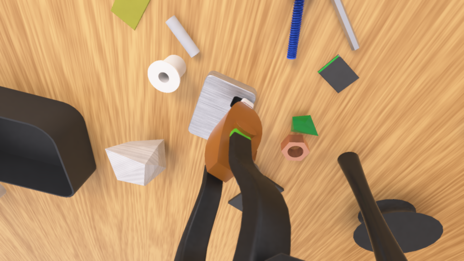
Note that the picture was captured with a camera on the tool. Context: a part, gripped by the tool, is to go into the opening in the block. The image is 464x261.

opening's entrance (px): (238,104)
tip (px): (245,105)
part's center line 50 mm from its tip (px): (233,139)
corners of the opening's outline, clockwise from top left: (234,95), (247,101), (241,111), (229,106)
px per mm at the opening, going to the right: 1.0
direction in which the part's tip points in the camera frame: [0.24, -0.63, 0.74]
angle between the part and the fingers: 12 deg
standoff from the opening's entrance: 2 mm
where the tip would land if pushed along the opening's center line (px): (245,104)
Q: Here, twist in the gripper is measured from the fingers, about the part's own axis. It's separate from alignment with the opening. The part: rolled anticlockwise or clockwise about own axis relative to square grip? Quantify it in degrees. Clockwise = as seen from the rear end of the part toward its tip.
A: 0 deg
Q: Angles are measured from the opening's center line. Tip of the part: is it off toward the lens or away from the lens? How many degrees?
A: Toward the lens, 5°
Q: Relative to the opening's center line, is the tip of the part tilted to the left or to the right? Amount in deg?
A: right, 5 deg
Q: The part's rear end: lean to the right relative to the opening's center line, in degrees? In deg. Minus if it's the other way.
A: -5
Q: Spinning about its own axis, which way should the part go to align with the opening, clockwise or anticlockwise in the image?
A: It should go anticlockwise.
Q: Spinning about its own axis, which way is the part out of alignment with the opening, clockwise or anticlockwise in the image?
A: It's out clockwise.
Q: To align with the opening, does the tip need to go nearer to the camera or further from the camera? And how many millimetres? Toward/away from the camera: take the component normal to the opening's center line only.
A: further, 1 mm
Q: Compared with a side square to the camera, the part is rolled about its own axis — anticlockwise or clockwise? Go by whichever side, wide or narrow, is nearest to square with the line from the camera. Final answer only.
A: clockwise
